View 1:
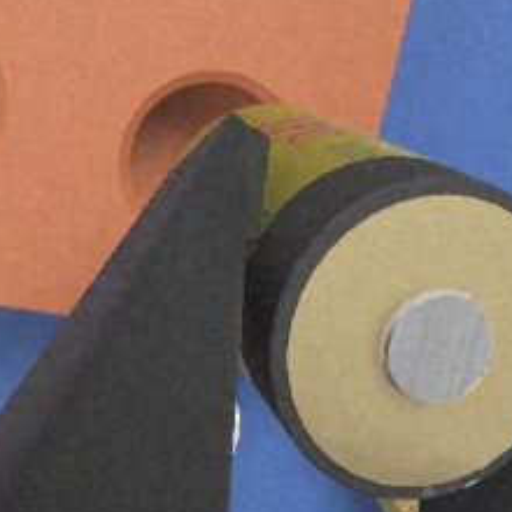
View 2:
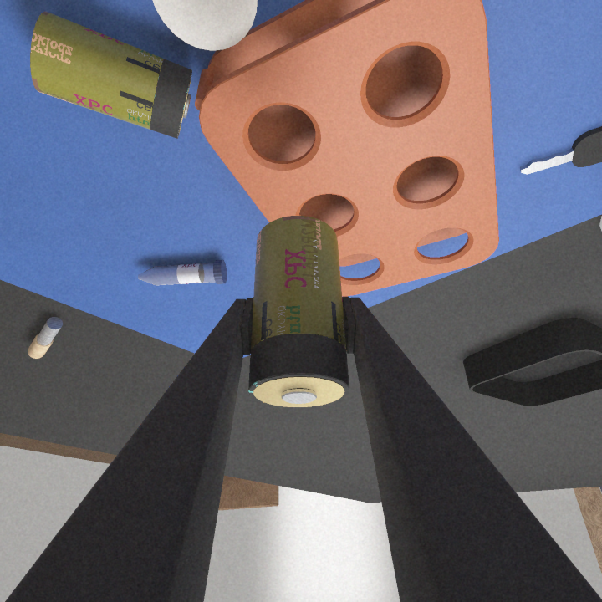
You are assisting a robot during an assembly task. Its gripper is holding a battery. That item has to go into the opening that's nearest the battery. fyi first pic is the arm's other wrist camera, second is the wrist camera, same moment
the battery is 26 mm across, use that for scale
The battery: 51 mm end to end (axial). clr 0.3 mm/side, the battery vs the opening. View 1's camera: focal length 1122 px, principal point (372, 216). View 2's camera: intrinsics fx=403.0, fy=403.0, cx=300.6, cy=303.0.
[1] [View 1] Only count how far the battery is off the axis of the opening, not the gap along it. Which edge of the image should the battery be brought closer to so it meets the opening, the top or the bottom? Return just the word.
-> bottom
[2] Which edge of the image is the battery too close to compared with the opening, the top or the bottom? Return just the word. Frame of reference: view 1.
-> top
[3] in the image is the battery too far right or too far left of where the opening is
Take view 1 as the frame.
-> too far left
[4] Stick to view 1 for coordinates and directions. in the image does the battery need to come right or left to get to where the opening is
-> right
